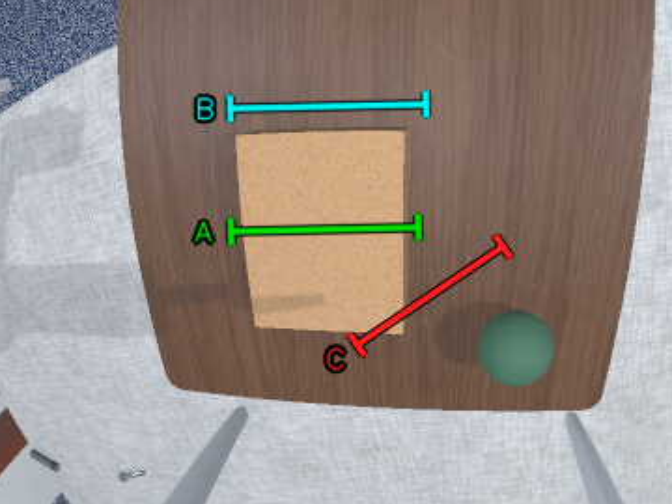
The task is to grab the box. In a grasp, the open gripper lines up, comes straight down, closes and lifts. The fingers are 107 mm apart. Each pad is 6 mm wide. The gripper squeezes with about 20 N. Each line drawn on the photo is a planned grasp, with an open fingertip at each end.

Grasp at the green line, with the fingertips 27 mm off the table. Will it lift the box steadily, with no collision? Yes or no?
Yes
